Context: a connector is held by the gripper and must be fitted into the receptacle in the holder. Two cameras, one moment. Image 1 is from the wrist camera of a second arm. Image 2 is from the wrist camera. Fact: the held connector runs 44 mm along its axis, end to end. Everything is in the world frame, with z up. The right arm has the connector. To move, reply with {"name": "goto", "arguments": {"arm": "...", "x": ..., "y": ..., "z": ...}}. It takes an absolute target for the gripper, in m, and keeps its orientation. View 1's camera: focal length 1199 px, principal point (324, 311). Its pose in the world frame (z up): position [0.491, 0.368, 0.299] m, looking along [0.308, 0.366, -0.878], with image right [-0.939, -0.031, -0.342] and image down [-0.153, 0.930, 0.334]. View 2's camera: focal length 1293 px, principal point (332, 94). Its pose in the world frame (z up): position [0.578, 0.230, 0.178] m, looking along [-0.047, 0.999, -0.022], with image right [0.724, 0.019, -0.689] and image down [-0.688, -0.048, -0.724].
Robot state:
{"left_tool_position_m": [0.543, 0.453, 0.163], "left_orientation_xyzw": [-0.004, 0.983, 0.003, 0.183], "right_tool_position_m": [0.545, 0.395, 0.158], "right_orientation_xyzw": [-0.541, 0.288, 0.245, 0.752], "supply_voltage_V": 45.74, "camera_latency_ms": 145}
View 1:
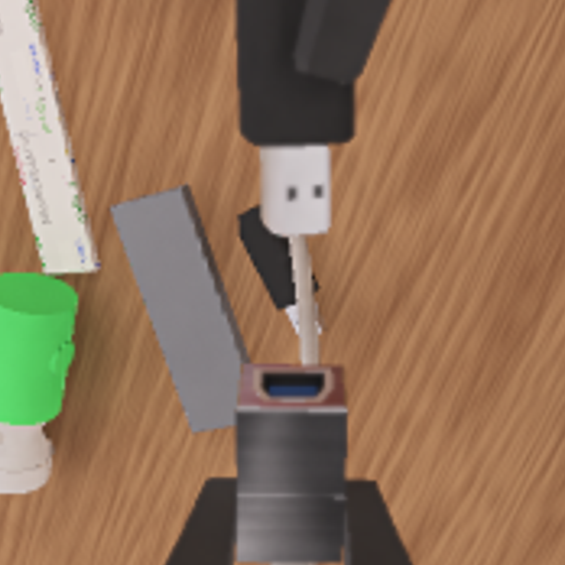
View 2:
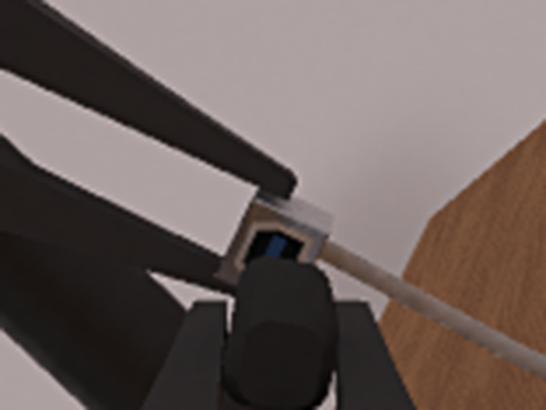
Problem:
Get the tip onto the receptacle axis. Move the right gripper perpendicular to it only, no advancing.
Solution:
{"name": "goto", "arguments": {"arm": "right", "x": 0.544, "y": 0.395, "z": 0.162}}
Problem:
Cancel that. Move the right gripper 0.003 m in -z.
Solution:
{"name": "goto", "arguments": {"arm": "right", "x": 0.545, "y": 0.395, "z": 0.155}}
